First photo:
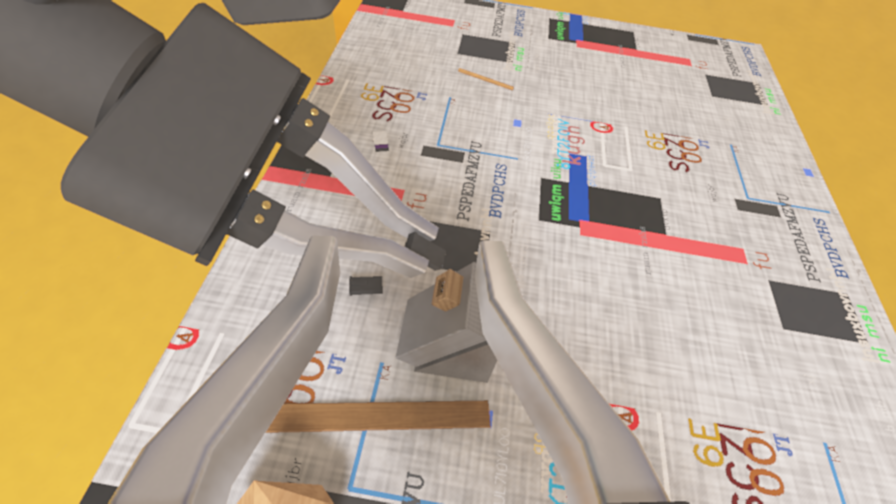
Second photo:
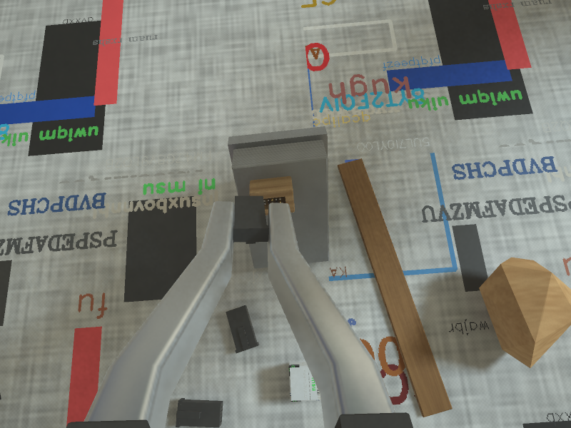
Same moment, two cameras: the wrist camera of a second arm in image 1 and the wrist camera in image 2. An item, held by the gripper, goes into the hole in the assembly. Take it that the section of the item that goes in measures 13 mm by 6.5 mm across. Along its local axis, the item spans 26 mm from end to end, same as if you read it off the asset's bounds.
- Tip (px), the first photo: (440, 261)
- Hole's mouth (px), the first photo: (440, 286)
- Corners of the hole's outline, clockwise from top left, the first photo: (438, 279), (445, 276), (442, 293), (435, 297)
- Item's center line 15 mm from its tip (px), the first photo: (423, 250)
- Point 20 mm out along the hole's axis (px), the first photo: (415, 273)
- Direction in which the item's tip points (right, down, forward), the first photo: [0.71, 0.42, 0.56]
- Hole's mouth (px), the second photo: (272, 203)
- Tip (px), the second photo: (248, 201)
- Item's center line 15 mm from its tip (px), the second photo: (250, 219)
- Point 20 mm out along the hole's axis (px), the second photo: (273, 229)
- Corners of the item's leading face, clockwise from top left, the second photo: (234, 195), (263, 195), (262, 207), (234, 207)
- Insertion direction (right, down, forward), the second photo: [-0.06, -0.64, 0.77]
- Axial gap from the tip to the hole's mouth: 9.7 mm
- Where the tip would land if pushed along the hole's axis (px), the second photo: (249, 189)
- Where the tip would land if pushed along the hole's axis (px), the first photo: (452, 267)

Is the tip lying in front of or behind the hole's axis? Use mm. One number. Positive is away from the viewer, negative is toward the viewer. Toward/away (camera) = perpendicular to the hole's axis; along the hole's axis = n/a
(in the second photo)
-8.9

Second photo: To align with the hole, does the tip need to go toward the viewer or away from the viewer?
Away

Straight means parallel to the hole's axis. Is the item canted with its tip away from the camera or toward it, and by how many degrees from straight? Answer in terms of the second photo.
Tip away from the camera, 6°

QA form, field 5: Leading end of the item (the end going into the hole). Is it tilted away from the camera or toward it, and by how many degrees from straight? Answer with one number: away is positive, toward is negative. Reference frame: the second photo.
6°

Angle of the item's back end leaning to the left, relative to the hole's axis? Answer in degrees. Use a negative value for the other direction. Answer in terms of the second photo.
-3

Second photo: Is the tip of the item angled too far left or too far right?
Too far left

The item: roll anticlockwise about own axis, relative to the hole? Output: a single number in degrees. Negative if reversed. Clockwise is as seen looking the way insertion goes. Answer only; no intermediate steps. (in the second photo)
-10

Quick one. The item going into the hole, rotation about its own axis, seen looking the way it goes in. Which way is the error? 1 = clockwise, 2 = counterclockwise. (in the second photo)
1
